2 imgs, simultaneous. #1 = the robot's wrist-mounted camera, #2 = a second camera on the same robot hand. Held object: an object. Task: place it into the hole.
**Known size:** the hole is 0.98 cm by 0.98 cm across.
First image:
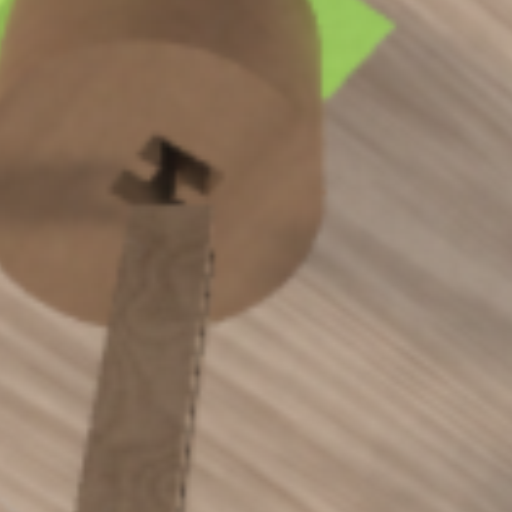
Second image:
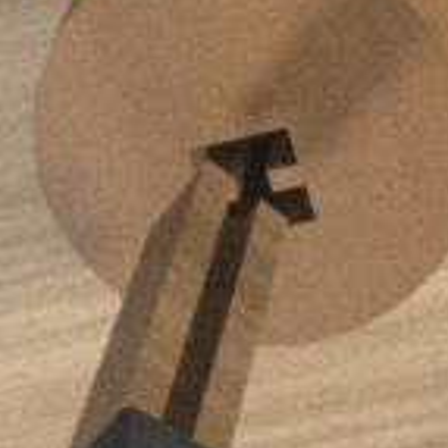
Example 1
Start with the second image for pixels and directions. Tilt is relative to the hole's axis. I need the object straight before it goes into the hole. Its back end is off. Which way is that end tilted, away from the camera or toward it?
Toward the camera.
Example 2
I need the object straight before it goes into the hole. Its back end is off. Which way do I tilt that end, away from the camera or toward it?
Away from the camera.
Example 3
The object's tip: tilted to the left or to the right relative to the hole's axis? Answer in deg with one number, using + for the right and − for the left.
+1
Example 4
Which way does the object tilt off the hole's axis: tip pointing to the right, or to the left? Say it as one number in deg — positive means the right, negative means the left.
+1
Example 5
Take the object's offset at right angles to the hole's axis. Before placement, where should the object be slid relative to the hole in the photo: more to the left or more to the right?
It should be slid more to the right.
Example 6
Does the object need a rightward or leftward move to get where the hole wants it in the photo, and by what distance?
Rightward, 2.2 mm
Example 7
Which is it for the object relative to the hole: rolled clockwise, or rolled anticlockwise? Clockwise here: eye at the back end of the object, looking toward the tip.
Anticlockwise
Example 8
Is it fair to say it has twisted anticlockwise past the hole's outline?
Yes
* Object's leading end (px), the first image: (173, 235)
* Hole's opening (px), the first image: (166, 182)
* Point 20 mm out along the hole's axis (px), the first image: (155, 289)
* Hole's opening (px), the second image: (252, 185)
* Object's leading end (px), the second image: (218, 224)
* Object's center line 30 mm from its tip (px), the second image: (167, 387)
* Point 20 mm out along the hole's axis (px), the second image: (226, 295)
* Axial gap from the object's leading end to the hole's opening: 0.79 cm
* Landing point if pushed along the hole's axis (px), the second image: (229, 183)
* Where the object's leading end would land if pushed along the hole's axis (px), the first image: (177, 195)
